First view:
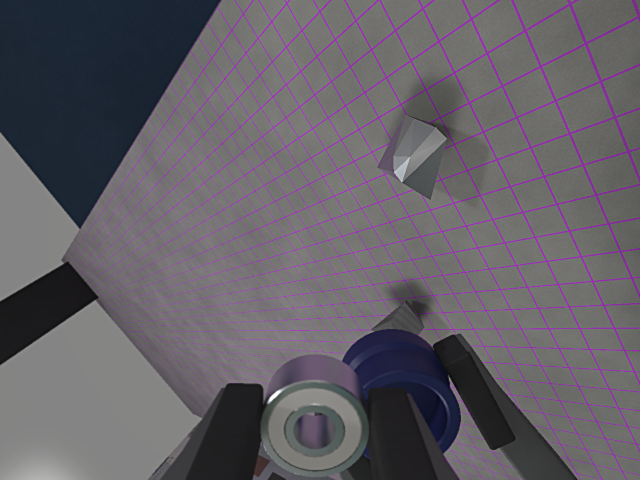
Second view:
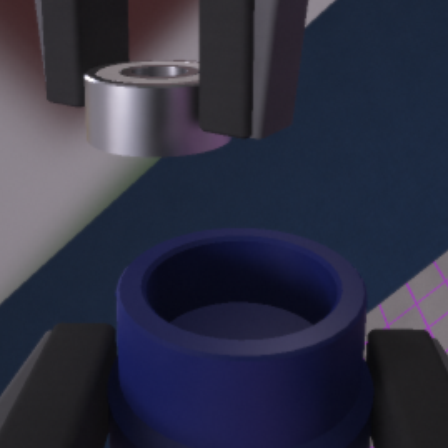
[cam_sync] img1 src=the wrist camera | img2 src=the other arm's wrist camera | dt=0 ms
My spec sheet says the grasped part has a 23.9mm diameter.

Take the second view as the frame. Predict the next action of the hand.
Shift the grasped part 11.6 mm right and 26.4 mm towards the camera. Then push it straight in.
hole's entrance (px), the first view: [404, 421]
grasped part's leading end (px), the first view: [315, 399]
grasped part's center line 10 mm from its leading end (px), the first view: [314, 428]
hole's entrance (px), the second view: [241, 279]
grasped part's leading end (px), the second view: [160, 134]
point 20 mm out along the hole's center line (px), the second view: [243, 129]
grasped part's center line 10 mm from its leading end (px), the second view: [159, 74]
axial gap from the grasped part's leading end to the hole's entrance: 11.7 mm
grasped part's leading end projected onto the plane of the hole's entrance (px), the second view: [161, 201]
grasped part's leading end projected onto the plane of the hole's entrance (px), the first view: [316, 372]
